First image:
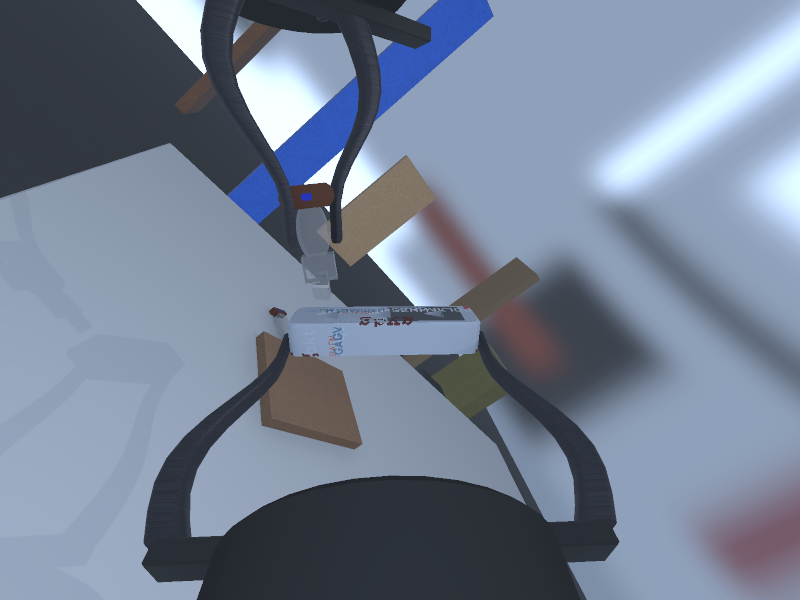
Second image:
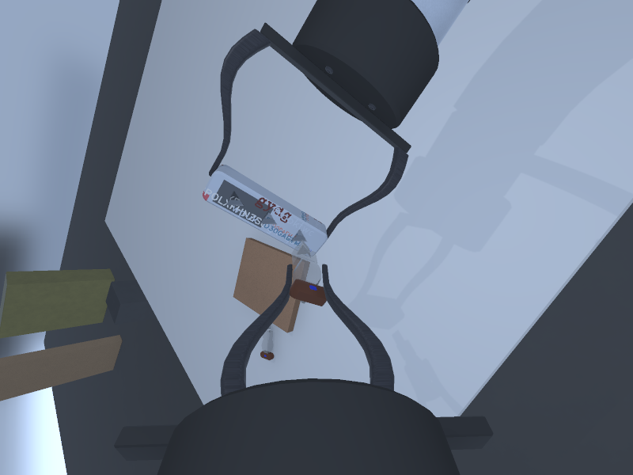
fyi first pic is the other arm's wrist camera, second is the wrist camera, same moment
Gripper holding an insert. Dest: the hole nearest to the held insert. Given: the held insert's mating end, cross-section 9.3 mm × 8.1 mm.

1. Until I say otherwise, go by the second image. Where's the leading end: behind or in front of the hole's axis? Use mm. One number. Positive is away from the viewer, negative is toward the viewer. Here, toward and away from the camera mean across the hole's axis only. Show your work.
The second image: leading end at [302, 244], hole at [299, 237]
The first image: leading end at [325, 298], hole at [331, 313]
Let g be the gap along the axis, d the offset away from the second image's camera, and s the offset to the right in the second image
s ≈ 2.1 mm
In the second image it looks 4.8 mm out along the axis: 0.51 g + 0.86 d - 0.01 s = 4.8
In the first image it looks 7.8 mm out along the axis: 0.93 g + 0.33 d - 0.15 s = 7.8
Solving: g = 8.5 mm, d = 0.5 mm
So: 0.5
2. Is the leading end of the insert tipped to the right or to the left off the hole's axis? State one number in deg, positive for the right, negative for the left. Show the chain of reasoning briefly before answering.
Leading end at [302, 244]
50 mm back along its center line: [310, 297]
If it were straight, that would be at [302, 293]
The difference has a component of 7.7 px to the right
At about 1.82 px/mm, that's 7.7 / 1.82 = 4.2 mm
Its tail end leans asin(4.2 / 50) = 5° that way, so its leading end points to the left
So: -5
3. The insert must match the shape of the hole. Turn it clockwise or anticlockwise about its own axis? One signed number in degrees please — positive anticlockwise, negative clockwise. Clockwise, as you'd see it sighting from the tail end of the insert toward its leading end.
-6
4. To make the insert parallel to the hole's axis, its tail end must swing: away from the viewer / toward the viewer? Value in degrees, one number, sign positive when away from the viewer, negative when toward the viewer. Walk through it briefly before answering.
If it were straight, the insert would be seen about 32° from end-on
It's seen about 36° from end-on
Its tail end leans 36 - 32 = 4° away from the viewer, so its leading end points toward the viewer
So: -4
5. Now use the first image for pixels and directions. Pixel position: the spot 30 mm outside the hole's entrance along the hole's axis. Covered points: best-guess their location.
[327, 252]
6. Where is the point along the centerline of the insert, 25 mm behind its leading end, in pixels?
[316, 245]
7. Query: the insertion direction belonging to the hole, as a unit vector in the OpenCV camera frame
[-0.01, 0.94, 0.33]
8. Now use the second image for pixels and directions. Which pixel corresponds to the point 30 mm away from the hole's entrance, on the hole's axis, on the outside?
[299, 262]
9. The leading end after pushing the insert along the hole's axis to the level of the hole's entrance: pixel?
[302, 238]
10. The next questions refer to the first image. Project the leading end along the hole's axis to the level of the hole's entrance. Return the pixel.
[326, 314]
